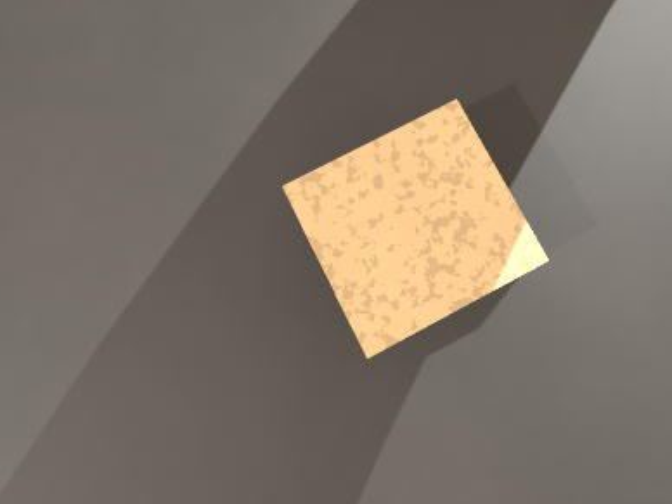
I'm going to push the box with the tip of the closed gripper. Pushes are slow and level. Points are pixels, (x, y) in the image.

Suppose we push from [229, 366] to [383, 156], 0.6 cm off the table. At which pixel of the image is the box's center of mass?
[412, 227]

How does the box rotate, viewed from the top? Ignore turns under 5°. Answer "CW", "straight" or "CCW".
CW
